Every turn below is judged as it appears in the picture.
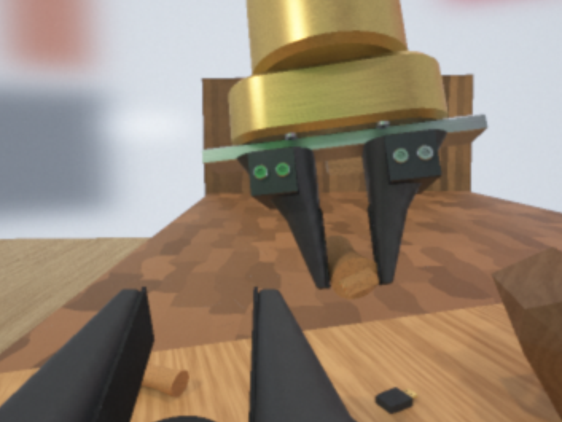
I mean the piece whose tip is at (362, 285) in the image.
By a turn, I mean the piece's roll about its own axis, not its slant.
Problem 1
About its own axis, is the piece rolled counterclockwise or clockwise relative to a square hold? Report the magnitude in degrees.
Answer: counterclockwise, 16 deg
